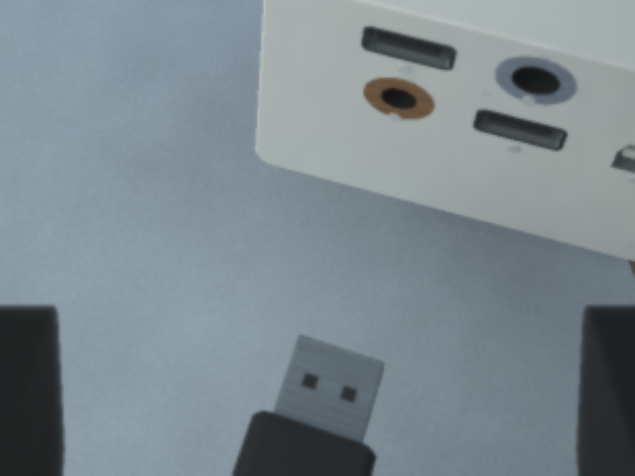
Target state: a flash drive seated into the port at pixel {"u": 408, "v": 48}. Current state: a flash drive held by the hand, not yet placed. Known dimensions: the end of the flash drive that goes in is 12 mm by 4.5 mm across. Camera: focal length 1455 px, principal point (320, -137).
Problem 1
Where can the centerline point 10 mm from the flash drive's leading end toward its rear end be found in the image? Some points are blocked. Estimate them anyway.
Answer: (318, 425)
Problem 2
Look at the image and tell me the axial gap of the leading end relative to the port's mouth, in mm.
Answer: 43
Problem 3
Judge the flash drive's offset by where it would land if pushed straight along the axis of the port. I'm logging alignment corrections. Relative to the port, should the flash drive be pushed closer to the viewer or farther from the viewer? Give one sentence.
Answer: It should be pushed closer to the viewer.
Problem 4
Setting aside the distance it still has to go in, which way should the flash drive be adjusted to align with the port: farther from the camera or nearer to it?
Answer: Nearer
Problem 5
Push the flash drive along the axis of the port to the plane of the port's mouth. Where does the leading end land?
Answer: (409, 88)
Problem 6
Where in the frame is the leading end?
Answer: (340, 353)
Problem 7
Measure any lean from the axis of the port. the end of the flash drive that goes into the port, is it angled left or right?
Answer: right
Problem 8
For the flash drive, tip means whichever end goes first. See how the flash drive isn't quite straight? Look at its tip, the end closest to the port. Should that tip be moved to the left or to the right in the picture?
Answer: Left
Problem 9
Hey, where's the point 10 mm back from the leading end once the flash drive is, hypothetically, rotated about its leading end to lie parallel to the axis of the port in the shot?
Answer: (321, 426)
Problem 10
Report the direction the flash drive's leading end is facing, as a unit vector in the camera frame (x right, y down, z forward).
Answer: [0.30, -0.71, 0.64]
